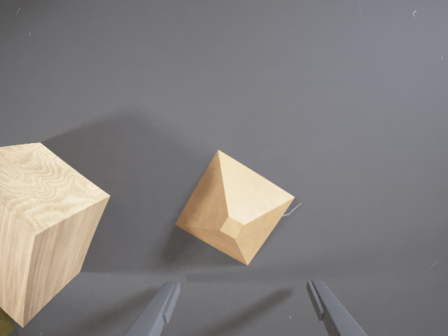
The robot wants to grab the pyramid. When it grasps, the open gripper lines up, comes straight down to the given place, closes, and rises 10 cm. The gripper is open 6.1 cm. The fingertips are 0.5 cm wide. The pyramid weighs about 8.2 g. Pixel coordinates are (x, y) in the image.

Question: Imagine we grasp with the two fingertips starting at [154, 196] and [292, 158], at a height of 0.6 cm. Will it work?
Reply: No
